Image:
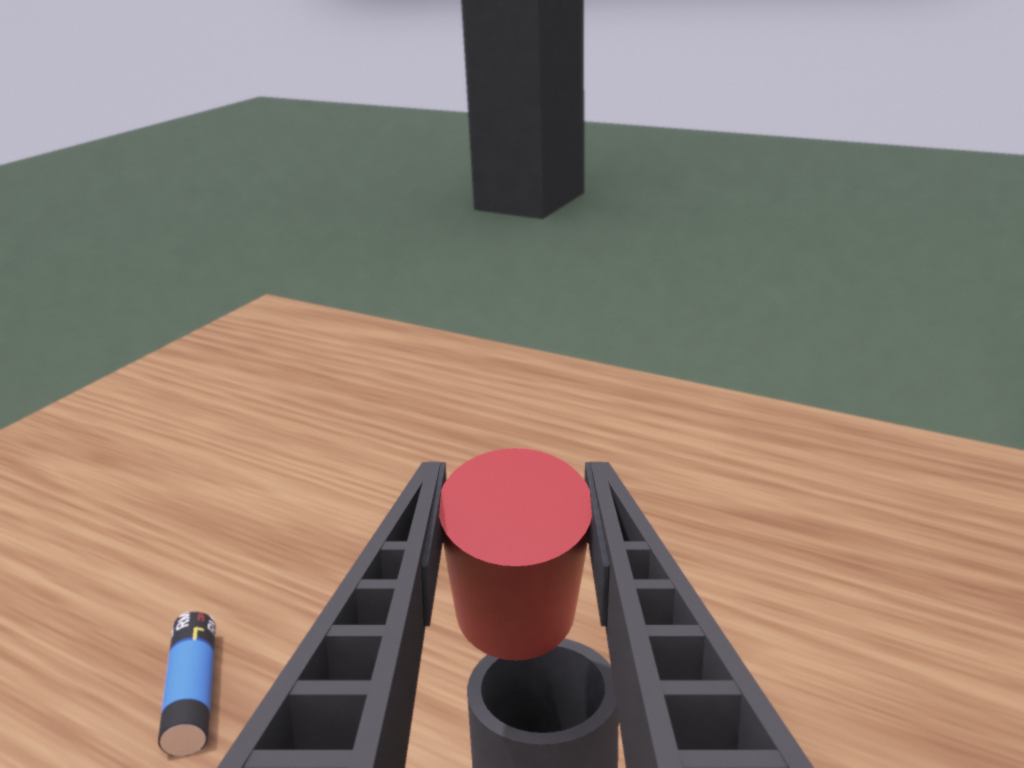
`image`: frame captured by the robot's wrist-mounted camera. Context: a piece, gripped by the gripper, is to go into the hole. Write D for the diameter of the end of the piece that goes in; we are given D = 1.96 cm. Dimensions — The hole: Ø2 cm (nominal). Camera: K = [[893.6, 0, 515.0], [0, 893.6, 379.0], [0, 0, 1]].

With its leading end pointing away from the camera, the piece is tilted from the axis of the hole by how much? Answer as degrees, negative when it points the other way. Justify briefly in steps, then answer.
If it were straight, the piece would be seen about 53° from end-on
It's seen about 35° from end-on
Its rear end leans 53 - 35 = 18° closer to the camera, so its leading end points farther from the camera
Final answer: +18

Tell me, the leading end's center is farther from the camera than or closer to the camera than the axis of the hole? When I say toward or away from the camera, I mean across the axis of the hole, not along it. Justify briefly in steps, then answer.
Leading end at (515, 607), hole at (542, 686)
Gap along the axis ≈ 17.2 mm
Pushed straight in, it lands at (519, 695)
Its miss has a component of 8.6 px closer to the camera
Scale that way ≈ 4.44 px/mm
Offset = 8.6 / 4.44 = 1.9 mm
Final answer: closer
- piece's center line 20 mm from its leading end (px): (515, 521)
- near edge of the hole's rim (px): (545, 732)
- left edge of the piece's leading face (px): (455, 607)
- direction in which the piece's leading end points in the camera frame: [0.00, 0.76, 0.65]
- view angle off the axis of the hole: 48°
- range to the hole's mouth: 15.2 cm
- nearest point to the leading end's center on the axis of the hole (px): (540, 598)
